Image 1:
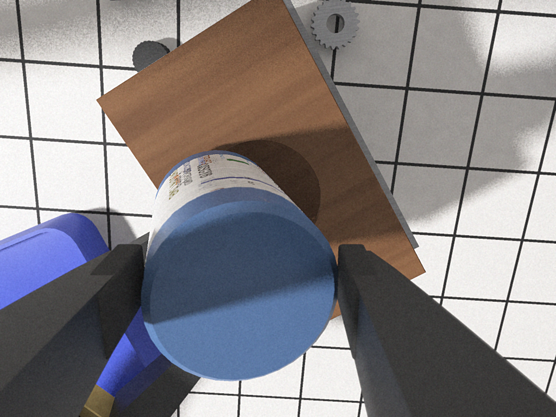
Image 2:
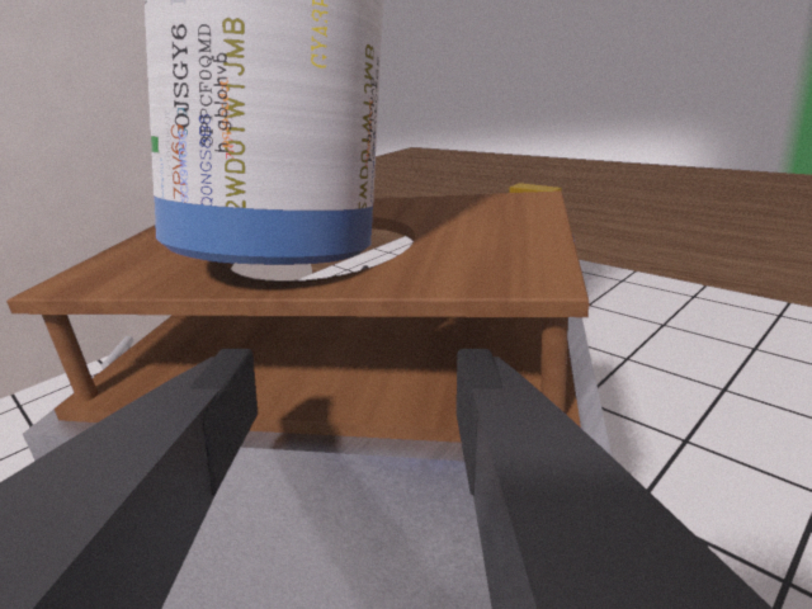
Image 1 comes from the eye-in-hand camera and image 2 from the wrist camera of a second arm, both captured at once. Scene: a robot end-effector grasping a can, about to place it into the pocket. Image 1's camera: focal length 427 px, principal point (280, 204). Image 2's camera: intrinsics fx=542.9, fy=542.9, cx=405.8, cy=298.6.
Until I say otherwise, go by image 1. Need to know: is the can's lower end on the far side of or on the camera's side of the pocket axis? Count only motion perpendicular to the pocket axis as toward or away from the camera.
Far side

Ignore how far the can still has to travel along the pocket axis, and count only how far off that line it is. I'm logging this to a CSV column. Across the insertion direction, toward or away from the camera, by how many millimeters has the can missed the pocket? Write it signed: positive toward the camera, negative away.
-7.6

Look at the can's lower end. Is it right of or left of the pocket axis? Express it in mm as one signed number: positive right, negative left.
-15.6

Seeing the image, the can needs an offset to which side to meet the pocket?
The right

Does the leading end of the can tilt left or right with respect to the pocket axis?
Left

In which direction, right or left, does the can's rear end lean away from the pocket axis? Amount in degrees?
13° right

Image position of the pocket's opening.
(261, 199)

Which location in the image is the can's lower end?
(216, 209)

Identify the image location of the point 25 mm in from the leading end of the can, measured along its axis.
(223, 230)

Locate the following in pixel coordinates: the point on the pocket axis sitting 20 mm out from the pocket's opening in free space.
(258, 215)

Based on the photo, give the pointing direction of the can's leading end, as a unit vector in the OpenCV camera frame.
[-0.23, -0.28, 0.93]

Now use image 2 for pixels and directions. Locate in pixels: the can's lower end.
(268, 246)

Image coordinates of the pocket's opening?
(322, 243)

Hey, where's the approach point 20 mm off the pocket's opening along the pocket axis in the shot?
(309, 165)

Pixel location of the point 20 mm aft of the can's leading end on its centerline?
(268, 156)

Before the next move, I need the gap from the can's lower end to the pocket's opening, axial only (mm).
5.2

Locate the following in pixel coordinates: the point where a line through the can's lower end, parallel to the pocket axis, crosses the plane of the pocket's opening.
(272, 267)

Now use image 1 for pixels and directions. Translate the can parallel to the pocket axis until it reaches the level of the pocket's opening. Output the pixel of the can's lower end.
(218, 205)
